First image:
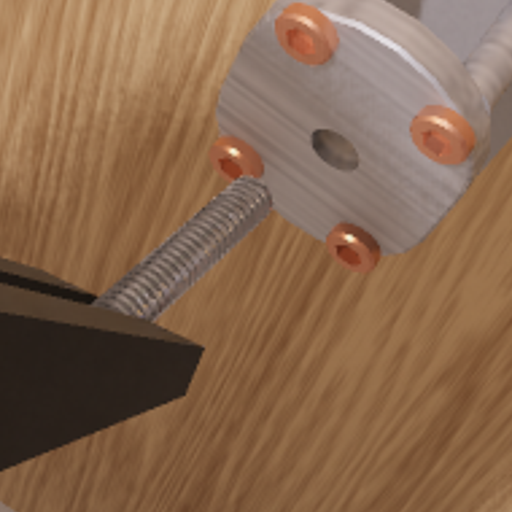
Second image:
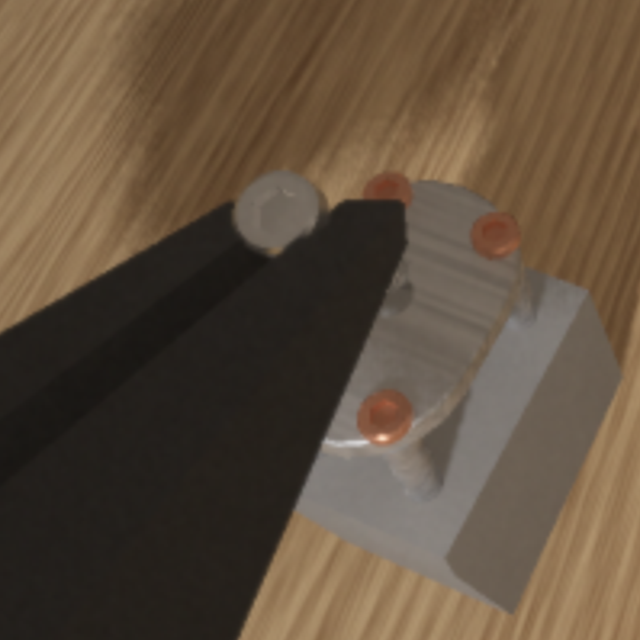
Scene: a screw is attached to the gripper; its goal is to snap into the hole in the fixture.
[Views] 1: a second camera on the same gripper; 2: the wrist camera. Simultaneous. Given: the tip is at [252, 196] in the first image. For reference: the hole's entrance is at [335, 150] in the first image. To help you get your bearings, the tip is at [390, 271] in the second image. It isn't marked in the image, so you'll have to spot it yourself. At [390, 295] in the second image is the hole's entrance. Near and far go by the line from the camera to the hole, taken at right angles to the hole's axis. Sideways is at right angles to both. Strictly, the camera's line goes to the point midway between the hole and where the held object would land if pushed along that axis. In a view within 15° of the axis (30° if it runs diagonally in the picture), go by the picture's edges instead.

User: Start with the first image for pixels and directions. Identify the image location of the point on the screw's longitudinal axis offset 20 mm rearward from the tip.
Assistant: [143, 294]
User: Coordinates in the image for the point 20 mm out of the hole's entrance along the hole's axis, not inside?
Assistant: [232, 285]
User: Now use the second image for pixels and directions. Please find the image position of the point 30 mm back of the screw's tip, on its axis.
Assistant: [298, 223]
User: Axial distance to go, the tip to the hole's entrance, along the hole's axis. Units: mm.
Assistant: 11.2 mm
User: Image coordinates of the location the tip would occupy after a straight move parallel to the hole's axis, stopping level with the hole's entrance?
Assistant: [410, 313]
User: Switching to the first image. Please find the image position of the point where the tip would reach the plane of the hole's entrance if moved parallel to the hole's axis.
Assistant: [310, 123]
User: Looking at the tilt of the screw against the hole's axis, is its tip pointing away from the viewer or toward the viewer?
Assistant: away
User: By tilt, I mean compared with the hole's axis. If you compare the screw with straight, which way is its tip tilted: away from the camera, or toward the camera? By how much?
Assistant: Away from the camera, 18 degrees
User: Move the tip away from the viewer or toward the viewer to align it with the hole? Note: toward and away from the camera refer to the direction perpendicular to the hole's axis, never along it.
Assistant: away
